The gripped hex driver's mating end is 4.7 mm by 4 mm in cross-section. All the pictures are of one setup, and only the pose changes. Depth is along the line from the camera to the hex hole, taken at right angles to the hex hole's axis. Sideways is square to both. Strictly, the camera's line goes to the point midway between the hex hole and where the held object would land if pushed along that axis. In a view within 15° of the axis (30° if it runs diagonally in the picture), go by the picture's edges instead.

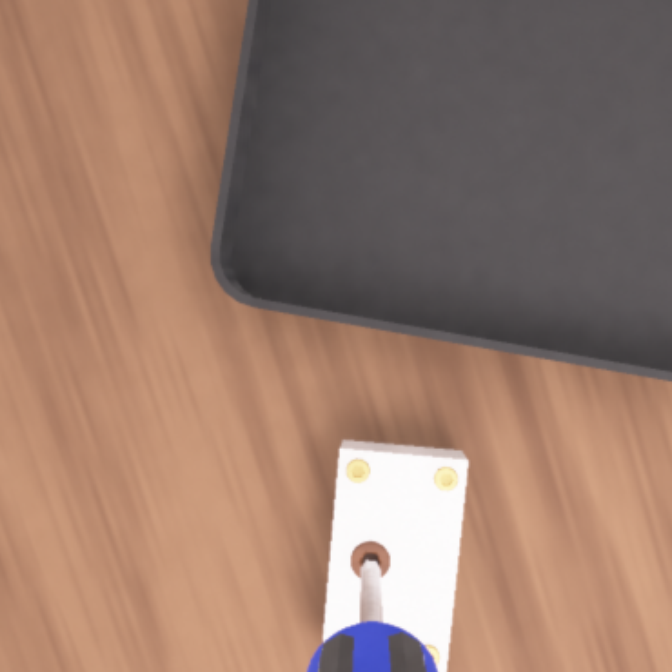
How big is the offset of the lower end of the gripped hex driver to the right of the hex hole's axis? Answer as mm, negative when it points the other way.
0.5
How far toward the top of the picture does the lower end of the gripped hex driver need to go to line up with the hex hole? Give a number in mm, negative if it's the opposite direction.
-7.3
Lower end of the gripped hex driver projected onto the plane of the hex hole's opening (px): (372, 536)
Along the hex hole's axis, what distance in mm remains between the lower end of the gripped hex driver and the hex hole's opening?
Can't tell exactly from nearly end-on: probably 27 to 55 mm. A look from the side would help.

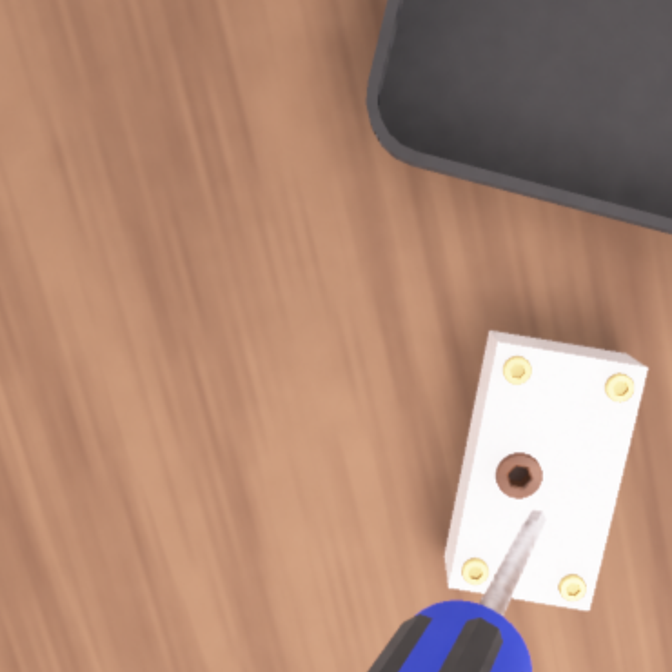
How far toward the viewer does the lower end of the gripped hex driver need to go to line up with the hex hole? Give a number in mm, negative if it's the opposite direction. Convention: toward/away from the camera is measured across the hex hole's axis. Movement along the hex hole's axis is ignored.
7.7
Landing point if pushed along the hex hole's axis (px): (531, 505)
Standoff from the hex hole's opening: 9.1 mm

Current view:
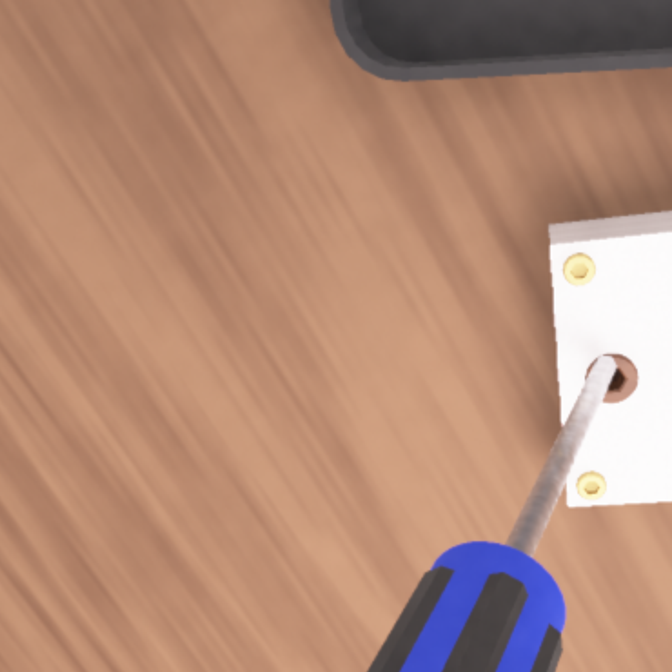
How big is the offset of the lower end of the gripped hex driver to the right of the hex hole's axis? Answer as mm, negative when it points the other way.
-0.5
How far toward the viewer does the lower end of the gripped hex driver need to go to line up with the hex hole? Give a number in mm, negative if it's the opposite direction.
-5.1
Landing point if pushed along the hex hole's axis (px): (604, 359)
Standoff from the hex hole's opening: 3.1 mm

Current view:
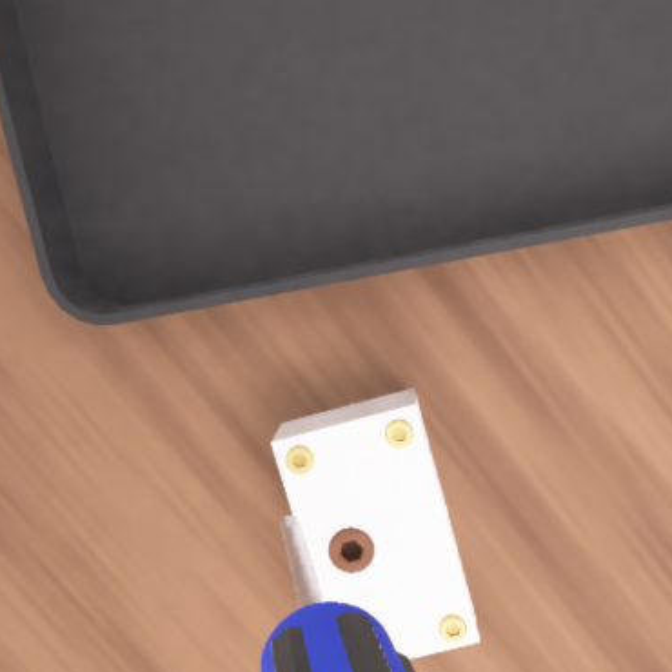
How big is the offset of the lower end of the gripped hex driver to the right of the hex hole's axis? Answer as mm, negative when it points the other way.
-15.5
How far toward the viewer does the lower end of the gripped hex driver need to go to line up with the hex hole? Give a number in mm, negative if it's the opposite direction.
-4.8
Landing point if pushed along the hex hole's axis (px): (291, 519)
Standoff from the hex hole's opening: 2.9 mm

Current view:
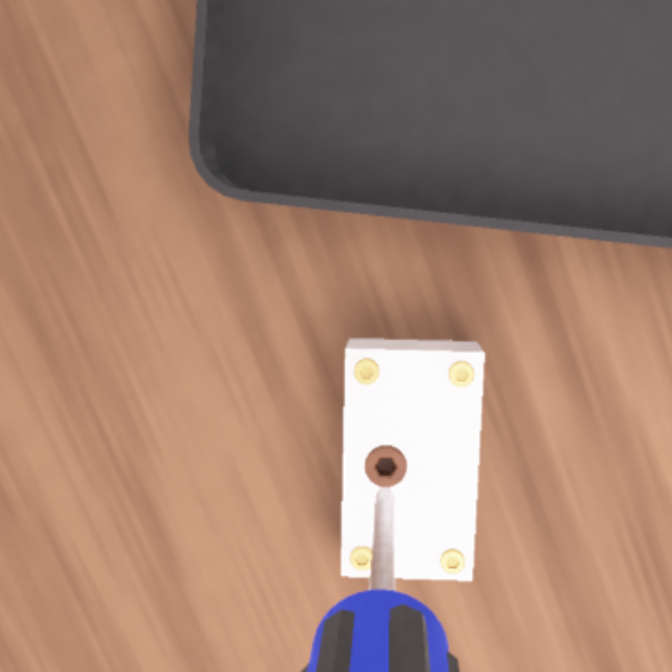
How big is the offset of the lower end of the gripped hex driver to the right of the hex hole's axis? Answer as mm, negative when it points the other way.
0.0
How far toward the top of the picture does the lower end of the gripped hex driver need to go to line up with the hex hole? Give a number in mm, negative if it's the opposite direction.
0.0
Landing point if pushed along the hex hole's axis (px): (385, 467)
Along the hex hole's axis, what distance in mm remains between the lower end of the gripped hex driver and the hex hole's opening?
Can't tell exactly from nearly end-on: probably 17 to 43 mm. A look from the side would help.

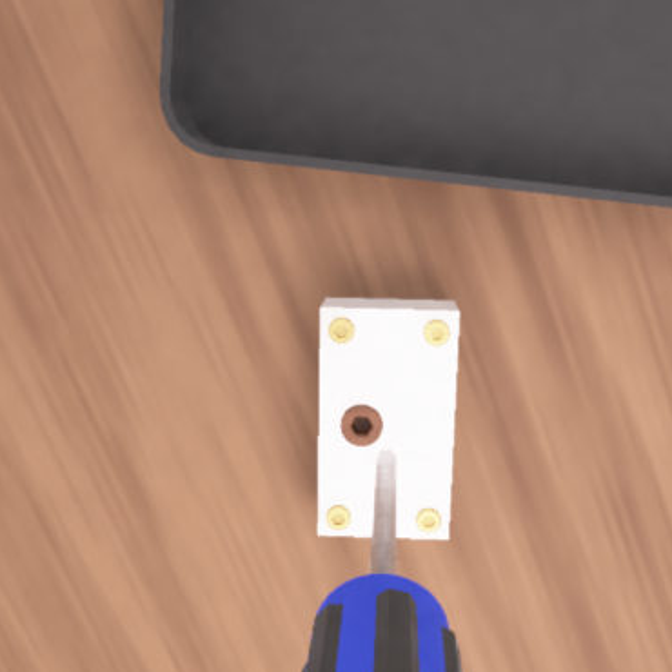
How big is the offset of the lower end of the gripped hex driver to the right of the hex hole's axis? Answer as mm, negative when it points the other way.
6.7
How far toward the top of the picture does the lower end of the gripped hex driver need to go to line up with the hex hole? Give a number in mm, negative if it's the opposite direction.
0.0
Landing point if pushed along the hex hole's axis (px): (387, 427)
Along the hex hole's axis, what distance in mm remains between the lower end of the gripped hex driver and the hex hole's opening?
Can't tell exactly from nearly end-on: probably 19 to 46 mm. A look from the side would help.

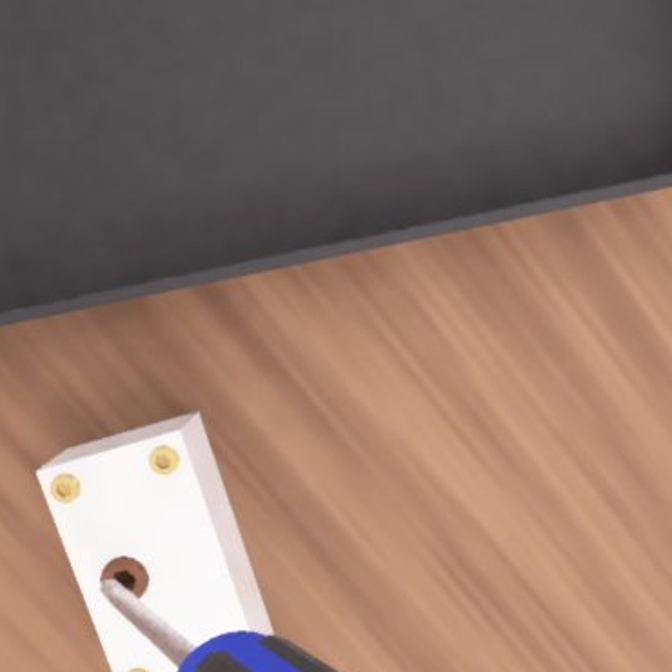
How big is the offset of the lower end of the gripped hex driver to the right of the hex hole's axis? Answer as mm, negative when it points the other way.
-0.7
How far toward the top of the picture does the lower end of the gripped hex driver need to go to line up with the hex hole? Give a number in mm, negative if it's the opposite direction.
-1.9
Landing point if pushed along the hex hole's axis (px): (119, 574)
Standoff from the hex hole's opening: 8.8 mm
